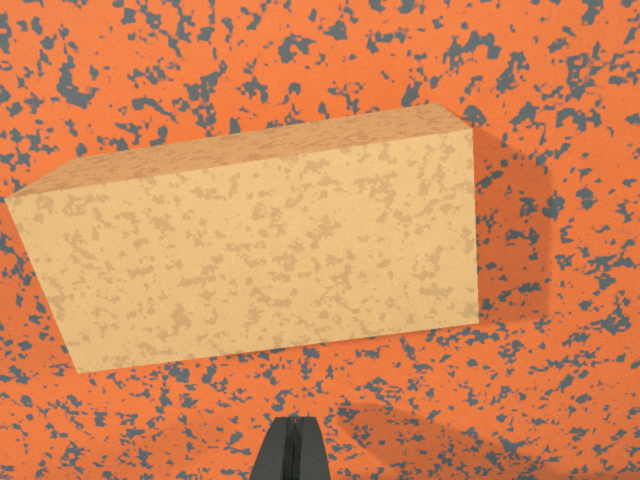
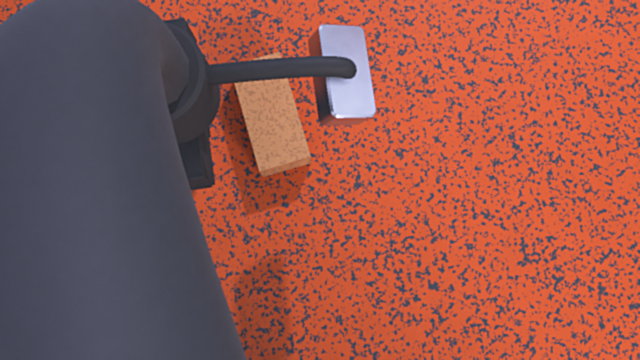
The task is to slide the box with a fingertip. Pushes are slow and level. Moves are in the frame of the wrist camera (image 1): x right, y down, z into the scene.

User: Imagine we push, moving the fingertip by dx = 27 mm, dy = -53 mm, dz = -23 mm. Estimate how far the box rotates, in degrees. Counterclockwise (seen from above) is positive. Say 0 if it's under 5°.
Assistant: 22
